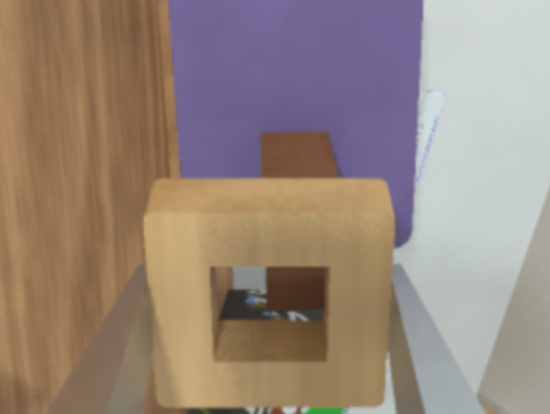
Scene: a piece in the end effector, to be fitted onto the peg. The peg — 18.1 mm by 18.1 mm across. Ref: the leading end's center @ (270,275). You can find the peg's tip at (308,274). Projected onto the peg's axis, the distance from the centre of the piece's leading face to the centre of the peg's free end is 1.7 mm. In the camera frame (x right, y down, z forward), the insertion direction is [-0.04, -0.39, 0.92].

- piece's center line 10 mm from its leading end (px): (270,305)
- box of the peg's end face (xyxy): [265, 236, 351, 311]
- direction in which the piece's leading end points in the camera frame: [0.00, -0.42, 0.91]
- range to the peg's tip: 19.3 cm
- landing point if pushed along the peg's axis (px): (270,271)

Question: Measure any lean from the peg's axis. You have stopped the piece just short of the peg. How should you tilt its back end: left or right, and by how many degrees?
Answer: Right, 3°

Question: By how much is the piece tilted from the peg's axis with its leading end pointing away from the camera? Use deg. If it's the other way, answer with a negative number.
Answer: -1

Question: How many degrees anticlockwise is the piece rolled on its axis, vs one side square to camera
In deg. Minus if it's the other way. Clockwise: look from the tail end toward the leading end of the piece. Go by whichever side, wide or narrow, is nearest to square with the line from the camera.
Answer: 1

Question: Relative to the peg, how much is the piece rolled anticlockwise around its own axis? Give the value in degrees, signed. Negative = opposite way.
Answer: -1

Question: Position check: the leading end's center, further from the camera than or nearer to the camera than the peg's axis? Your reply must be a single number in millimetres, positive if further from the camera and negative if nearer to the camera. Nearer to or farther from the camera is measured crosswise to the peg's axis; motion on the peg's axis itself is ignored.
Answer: -1.7

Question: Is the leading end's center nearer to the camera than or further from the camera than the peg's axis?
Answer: nearer
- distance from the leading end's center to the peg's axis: 8.2 mm
